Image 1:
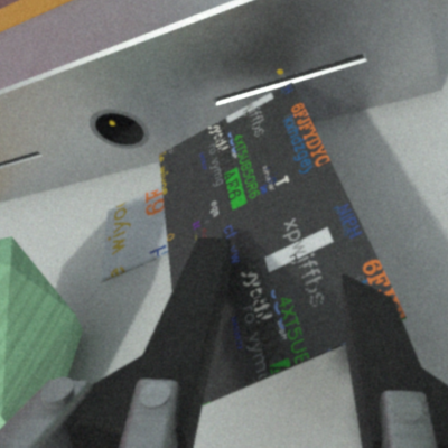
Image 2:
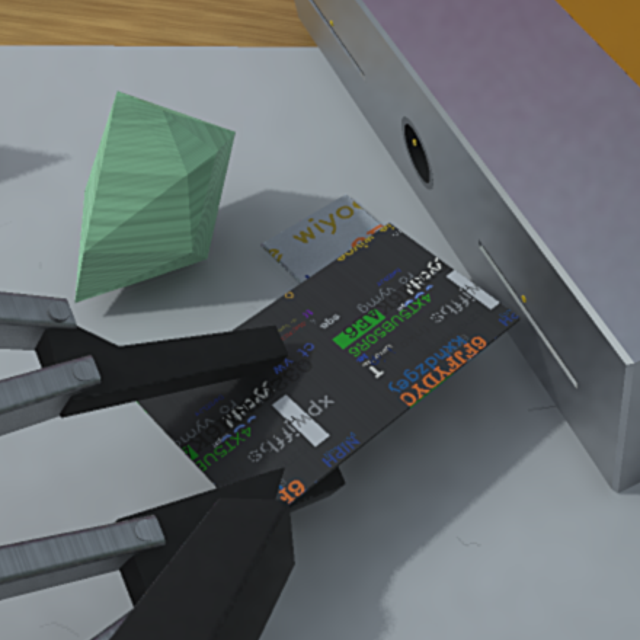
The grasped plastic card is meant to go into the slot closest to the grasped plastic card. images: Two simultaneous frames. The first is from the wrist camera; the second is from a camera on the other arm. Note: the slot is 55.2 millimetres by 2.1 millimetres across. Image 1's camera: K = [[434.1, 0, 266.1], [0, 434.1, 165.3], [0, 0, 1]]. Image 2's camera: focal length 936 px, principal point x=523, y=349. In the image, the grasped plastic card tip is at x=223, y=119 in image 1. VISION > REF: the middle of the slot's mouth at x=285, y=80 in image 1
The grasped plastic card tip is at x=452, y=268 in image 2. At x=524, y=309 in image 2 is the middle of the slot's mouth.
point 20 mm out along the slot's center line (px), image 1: x=283, y=123
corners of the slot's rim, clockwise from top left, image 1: x=214, y=99, x=362, y=55, x=364, y=60, x=217, y=103
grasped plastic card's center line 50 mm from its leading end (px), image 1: x=254, y=233
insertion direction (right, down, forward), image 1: [0.05, -0.79, 0.61]
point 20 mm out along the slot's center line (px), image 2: x=458, y=337
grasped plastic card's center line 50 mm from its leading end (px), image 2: x=310, y=373
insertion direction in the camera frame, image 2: [0.88, -0.38, 0.27]
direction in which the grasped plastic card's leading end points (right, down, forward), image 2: [0.70, -0.58, 0.42]
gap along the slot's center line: 11.0 mm
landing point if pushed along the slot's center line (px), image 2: x=487, y=254
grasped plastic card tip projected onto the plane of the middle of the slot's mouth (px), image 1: x=227, y=97
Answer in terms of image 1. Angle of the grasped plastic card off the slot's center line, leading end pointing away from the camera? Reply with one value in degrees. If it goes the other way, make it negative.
9
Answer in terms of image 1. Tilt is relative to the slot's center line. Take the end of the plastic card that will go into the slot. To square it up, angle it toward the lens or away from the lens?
Toward the lens
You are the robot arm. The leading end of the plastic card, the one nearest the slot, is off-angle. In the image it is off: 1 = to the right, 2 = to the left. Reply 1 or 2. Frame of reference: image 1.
2
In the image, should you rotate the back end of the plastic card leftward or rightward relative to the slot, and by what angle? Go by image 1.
Leftward, 15°
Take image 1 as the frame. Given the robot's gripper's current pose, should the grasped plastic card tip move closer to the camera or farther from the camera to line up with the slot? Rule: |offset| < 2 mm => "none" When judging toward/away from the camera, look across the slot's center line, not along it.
closer
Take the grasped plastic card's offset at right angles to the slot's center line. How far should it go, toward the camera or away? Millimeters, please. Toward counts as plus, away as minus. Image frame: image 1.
+10.6 mm
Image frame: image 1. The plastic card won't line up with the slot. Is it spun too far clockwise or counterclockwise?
It's spun 2° too far counterclockwise.
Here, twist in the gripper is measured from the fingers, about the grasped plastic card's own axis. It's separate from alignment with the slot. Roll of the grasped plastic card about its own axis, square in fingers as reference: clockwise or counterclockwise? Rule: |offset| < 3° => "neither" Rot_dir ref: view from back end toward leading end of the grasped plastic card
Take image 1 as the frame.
counterclockwise
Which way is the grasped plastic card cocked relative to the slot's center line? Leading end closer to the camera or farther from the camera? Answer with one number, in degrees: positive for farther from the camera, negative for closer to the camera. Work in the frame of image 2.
11
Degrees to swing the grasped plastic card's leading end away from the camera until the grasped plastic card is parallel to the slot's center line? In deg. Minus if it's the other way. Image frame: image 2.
-11
